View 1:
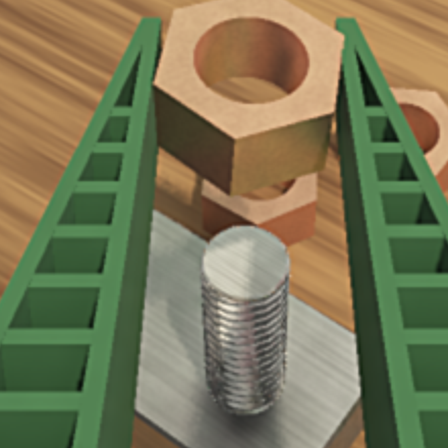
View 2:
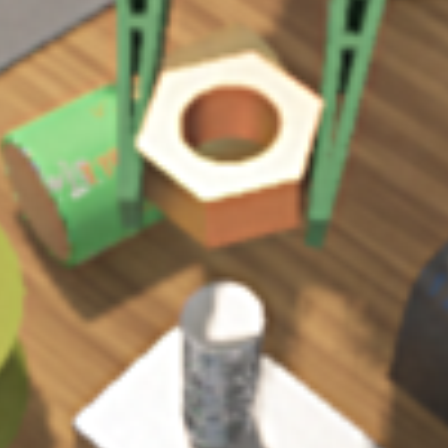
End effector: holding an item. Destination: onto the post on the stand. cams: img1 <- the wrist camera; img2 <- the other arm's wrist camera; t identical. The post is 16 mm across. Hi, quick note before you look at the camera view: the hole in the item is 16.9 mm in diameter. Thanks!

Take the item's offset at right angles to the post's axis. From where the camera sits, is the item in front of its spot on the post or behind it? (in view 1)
in front

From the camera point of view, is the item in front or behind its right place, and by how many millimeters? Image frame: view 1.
In front, 2.6 mm

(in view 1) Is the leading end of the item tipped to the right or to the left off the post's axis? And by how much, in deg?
3 degrees left

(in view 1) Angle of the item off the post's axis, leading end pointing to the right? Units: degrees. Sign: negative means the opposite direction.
-3

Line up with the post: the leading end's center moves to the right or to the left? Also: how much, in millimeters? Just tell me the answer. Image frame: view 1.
0.1 mm left

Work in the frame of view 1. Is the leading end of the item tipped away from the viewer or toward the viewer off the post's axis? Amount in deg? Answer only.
1 degree away
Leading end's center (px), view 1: (245, 119)
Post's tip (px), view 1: (245, 260)
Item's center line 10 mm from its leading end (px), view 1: (249, 75)
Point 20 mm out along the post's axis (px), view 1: (245, 190)
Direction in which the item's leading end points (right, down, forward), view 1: [-0.06, 0.73, 0.68]
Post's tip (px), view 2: (221, 317)
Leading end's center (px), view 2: (231, 176)
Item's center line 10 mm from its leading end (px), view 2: (230, 138)
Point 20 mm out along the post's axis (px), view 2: (225, 258)
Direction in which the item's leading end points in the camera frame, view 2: [0.10, 0.51, 0.85]
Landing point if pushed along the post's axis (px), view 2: (222, 305)
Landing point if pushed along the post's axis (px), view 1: (246, 273)

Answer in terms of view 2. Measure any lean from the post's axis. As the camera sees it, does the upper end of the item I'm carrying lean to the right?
No

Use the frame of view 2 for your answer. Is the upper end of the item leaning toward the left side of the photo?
Yes
